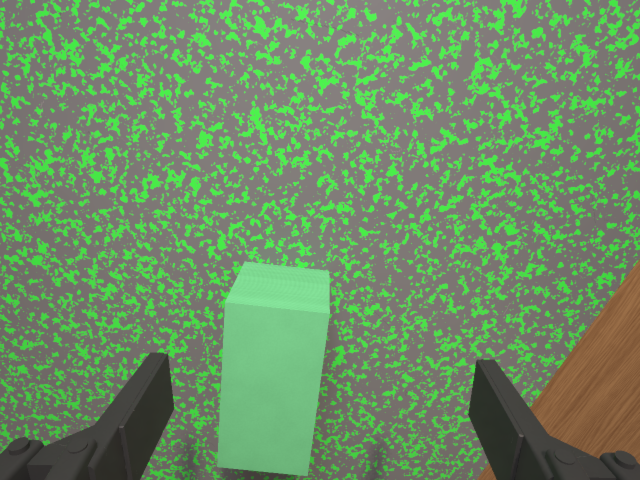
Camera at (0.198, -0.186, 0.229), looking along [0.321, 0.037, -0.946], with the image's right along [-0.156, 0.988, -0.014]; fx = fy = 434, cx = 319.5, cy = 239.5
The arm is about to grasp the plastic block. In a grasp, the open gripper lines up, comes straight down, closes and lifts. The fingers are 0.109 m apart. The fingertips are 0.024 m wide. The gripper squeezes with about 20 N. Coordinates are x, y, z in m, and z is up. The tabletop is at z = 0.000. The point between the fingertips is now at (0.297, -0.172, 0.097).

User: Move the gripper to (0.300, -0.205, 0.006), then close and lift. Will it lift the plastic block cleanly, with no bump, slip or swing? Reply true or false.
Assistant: true
